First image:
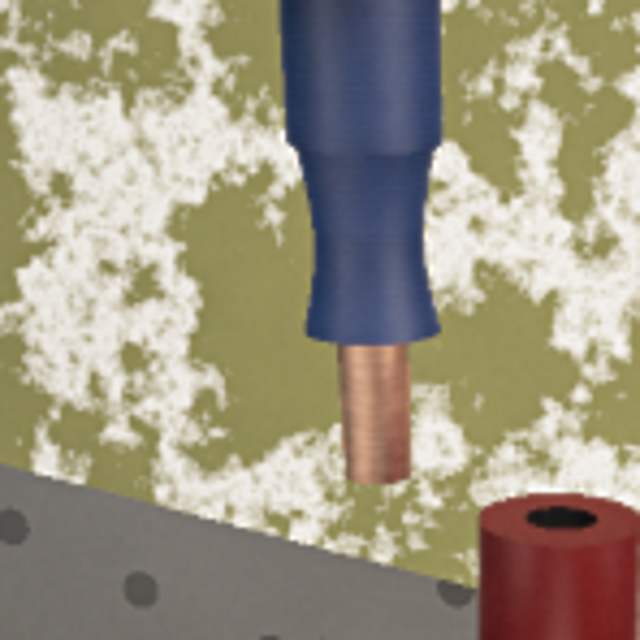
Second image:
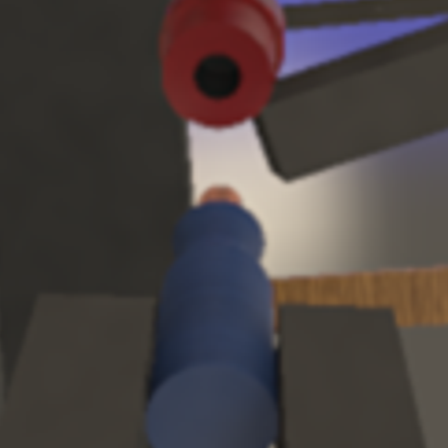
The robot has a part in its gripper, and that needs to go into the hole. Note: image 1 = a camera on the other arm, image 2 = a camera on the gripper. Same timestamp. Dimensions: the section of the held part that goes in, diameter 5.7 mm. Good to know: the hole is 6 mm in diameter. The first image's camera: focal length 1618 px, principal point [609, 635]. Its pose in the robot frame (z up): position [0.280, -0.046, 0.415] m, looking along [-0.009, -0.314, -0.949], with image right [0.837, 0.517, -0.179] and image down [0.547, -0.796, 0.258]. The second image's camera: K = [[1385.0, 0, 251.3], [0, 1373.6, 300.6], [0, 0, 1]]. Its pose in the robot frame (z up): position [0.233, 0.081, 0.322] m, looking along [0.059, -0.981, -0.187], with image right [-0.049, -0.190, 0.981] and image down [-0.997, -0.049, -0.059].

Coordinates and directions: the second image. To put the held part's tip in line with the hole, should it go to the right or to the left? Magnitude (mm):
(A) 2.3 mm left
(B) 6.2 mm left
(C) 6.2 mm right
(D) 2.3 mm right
A

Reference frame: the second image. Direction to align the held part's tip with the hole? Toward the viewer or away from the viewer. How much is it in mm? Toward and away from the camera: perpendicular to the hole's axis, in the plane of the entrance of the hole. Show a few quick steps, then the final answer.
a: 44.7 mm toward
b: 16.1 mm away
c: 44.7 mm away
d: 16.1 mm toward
The second image: tip at [220, 205], hole at [217, 76]
The first image: tip at [378, 474], hole at [561, 518]
Let g be the gap along the axis, d the offset away from the second image's camera, and s the offset to the right in the second image
s ≈ 2.3 mm
In the second image it looks 15.8 mm out along the axis: 0.27 g + 0.96 d - 0.02 s = 15.8
In the first image it looks 3.2 mm out along the axis: 0.95 g + 0.15 d - 0.29 s = 3.2
Solving: g = 1.5 mm, d = 16.1 mm
Answer: d

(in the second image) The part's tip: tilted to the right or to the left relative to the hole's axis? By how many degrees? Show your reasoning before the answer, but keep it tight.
Tip at [220, 205]
50 mm back along its center line: [213, 399]
If it were straight, that would be at [199, 396]
The difference has a component of 13.6 px to the right
At about 10.79 px/mm, that's 13.6 / 10.79 = 1.3 mm
Its back end leans asin(1.3 / 50) = 1° that way, so its tip points to the left
Answer: 1 degree left
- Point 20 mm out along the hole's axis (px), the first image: [567, 270]
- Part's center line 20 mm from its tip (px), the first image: [368, 231]
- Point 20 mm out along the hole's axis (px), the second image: [210, 126]
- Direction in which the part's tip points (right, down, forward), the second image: [-0.01, -0.43, 0.90]
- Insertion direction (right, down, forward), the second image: [0.02, -0.42, 0.91]
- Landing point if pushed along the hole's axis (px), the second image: [221, 200]
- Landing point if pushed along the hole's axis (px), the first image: [379, 493]

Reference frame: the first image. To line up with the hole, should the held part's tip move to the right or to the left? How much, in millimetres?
15.0 mm right
